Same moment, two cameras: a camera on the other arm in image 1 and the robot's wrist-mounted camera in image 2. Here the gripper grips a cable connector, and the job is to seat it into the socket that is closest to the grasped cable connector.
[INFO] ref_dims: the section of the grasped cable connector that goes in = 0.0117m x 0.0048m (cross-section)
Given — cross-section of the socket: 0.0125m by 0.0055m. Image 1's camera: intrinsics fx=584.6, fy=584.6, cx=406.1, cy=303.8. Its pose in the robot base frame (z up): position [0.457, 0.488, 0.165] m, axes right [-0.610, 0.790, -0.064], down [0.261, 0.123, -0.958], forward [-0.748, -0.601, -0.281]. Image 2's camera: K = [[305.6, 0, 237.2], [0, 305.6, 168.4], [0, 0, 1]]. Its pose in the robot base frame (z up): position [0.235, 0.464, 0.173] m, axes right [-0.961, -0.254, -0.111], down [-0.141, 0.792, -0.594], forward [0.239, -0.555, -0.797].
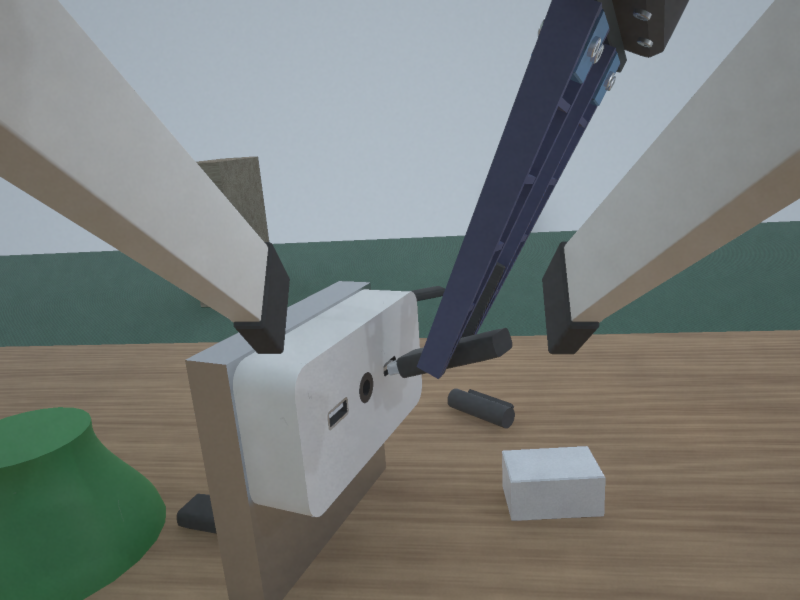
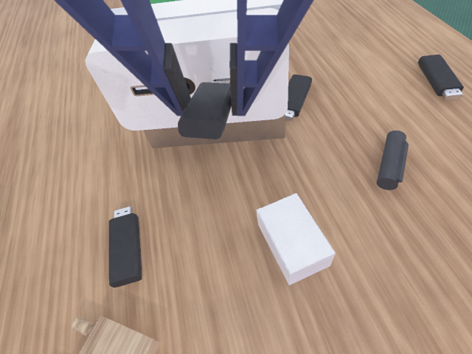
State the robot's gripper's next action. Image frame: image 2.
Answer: Swing the cable connector's rear end 7.5° right and 18.0° farther from the camera, pivoting on its tip. Roll it 6.4° counterclockwise, as seen from its rear end. Move the cable connector 3 mm right and 1 mm farther from the camera. Then guide it straight in.
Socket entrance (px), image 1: [389, 366]
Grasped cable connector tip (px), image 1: [394, 366]
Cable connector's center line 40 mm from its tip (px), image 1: [482, 346]
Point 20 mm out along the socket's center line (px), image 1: [435, 370]
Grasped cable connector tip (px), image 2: [219, 85]
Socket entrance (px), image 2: [224, 82]
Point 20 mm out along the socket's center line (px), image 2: [223, 108]
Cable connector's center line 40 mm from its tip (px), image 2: [204, 119]
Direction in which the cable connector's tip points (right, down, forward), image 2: [0.10, -0.57, 0.82]
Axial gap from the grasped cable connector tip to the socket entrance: 4 mm
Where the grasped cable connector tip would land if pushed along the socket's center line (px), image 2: [219, 81]
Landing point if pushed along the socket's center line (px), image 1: [386, 366]
